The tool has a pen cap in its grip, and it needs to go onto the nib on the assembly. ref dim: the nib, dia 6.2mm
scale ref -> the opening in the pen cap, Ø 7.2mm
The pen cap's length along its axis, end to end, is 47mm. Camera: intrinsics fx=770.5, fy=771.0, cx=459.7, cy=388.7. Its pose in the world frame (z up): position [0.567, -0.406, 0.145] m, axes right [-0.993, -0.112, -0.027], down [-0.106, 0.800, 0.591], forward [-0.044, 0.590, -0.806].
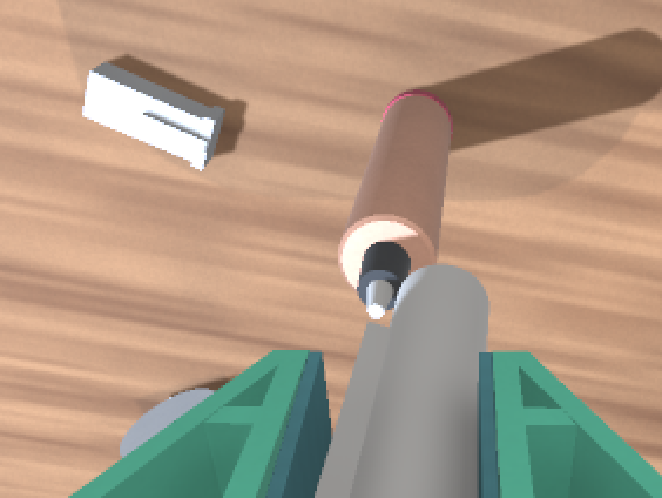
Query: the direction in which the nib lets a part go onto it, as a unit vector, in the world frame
[0.00, 0.00, -1.00]
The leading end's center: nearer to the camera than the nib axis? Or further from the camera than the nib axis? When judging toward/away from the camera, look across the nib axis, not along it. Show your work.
Leading end at (443, 304), nib at (375, 311)
Gap along the axis ≈ 1.7 mm
Pushed straight on, it lands at (443, 297)
Its miss has a component of 25.5 px nearer to the camera
Scale that way ≈ 7.56 px/mm
Offset = 25.5 / 7.56 = 3.4 mm
Final answer: nearer
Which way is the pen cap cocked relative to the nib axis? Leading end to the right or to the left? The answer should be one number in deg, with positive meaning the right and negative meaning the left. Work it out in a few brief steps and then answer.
Leading end at (443, 304)
20 mm back along its center line: (425, 415)
If it were straight, that would be at (433, 414)
The difference has a component of 7.5 px to the left
At about 10.97 px/mm, that's 7.5 / 10.97 = 0.7 mm
Its back end leans asin(0.7 / 20) = 2° that way, so its leading end points to the right
Final answer: +2
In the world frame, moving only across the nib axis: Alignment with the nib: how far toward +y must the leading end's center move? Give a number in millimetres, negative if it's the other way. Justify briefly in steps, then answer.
Move to the right ≈ -7.4 mm, along [-1.00, 0.06, 0.00]
Move further from the camera ≈ 3.4 mm, along [0.06, 1.00, 0.00]
y: -7.4 × 0.06 + 3.4 × 1.0 = 3.0 mm
Final answer: +3.0
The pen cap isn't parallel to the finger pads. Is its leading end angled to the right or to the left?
right
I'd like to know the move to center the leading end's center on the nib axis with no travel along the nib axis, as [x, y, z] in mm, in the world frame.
[7.6, 2.9, 0.0]
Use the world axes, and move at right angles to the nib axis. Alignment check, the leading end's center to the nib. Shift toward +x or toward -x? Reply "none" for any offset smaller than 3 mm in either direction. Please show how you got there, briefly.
Move to the right ≈ -7.4 mm, along [-1.00, 0.06, 0.00]
Move further from the camera ≈ 3.4 mm, along [0.06, 1.00, 0.00]
x: -7.4 × -1.0 + 3.4 × 0.06 = 7.6 mm
Final answer: +x
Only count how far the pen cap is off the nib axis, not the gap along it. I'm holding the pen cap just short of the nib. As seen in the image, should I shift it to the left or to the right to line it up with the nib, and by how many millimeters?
To the left, 7.4 mm
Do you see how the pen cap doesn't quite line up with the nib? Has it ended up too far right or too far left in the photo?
It's ended up too far right.
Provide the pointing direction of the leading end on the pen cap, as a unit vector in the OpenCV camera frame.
[0.06, -0.60, 0.80]
